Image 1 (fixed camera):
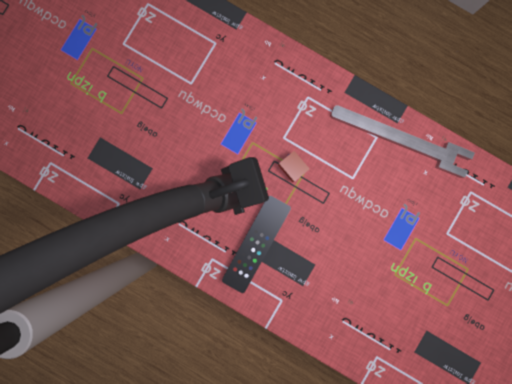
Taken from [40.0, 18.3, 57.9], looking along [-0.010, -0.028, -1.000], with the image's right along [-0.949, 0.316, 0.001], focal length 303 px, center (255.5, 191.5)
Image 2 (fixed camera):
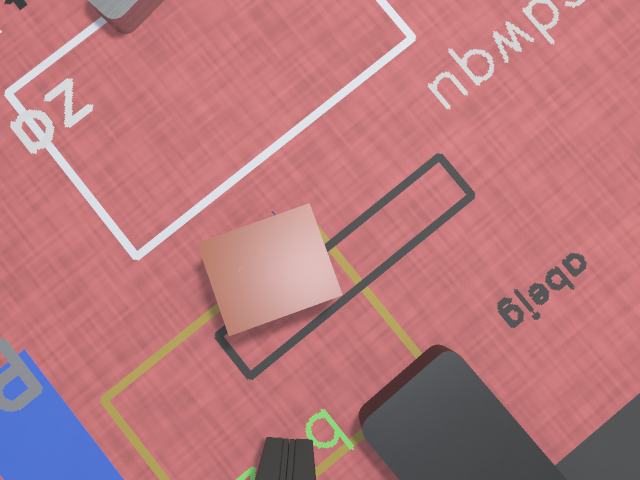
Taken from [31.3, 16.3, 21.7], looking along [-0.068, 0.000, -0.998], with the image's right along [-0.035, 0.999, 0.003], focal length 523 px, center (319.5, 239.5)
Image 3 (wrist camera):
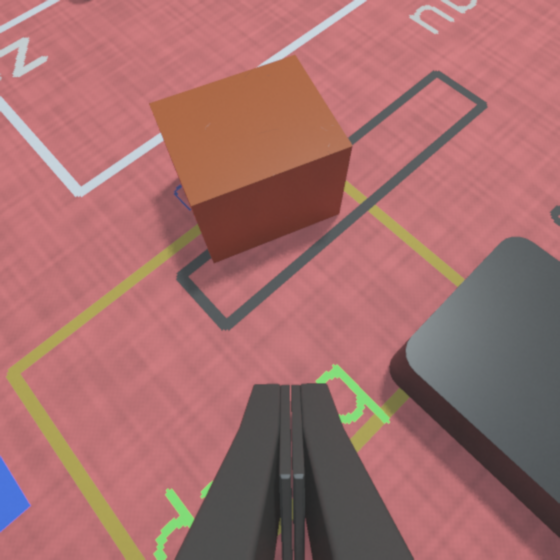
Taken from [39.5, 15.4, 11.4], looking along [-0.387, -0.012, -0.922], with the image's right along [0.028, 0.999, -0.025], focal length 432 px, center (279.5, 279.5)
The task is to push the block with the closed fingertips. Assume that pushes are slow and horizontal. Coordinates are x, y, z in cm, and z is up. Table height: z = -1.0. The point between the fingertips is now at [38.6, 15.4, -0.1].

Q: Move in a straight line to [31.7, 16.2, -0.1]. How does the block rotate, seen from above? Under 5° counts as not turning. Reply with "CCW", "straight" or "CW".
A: CCW

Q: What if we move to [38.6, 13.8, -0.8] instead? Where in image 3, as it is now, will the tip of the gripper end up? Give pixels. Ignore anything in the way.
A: [230, 425]

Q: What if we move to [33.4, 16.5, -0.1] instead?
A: [322, 239]

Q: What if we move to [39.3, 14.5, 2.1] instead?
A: [244, 454]
